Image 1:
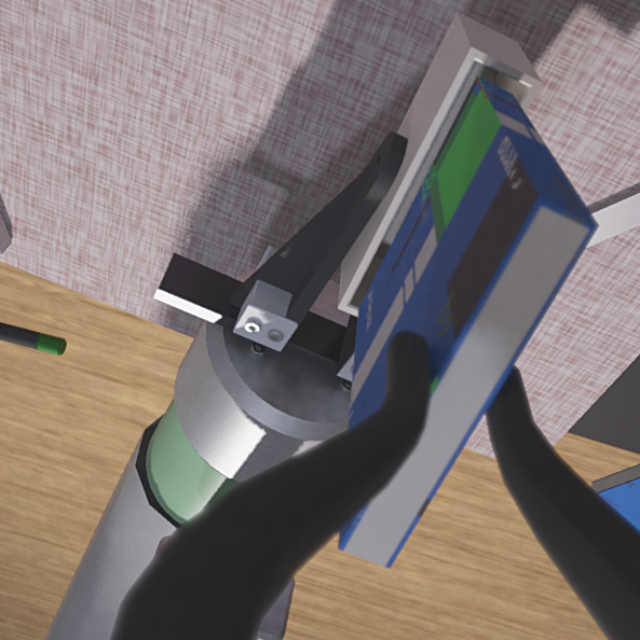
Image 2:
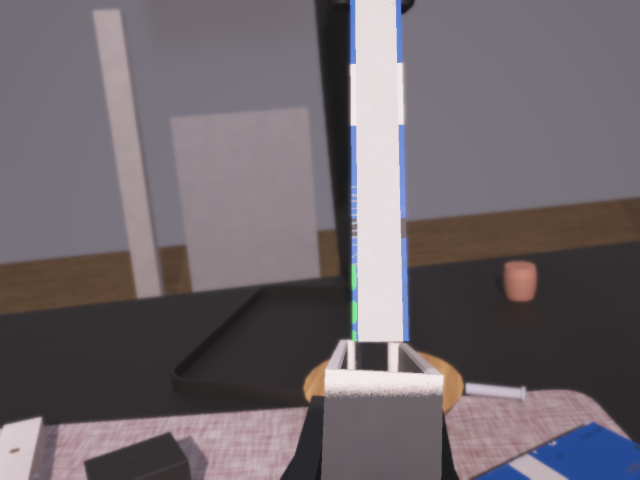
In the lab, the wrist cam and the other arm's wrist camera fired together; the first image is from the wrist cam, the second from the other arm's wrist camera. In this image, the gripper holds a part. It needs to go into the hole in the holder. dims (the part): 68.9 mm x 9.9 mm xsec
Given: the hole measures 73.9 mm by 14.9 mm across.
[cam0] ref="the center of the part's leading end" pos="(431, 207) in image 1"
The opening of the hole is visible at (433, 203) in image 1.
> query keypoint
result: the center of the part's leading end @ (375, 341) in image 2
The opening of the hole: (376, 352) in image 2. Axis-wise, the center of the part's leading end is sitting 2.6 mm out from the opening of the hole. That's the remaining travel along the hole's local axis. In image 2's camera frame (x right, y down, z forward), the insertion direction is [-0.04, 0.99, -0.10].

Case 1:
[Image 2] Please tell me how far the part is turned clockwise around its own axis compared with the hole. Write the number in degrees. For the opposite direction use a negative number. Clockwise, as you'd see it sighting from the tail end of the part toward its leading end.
0.0
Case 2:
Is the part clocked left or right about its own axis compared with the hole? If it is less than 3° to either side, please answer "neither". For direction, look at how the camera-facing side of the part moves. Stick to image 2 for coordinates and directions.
neither
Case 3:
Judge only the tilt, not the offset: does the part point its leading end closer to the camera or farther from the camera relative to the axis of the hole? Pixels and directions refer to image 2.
Closer
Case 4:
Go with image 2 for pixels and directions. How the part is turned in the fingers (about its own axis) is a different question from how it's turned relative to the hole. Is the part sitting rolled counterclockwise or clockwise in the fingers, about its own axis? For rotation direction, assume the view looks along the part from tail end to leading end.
Clockwise
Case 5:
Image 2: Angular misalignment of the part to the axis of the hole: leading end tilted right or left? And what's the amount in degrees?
2.7° right
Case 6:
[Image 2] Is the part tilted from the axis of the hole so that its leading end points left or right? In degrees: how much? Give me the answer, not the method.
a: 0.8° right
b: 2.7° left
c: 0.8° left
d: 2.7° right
d
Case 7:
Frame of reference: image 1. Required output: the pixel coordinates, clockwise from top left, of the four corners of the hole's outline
(475, 60), (529, 87), (397, 324), (348, 304)
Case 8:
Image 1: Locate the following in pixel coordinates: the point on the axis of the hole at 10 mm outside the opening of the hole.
(435, 218)
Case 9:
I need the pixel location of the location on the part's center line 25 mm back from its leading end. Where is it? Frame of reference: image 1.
(435, 240)
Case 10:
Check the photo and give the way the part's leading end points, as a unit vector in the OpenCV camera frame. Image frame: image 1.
[0.00, -0.43, 0.90]
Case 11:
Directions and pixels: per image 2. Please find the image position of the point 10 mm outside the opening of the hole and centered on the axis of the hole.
(378, 309)
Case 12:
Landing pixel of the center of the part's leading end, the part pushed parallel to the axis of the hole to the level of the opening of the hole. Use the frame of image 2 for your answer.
(374, 352)
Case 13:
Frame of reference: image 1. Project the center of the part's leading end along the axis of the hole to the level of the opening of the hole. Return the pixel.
(430, 203)
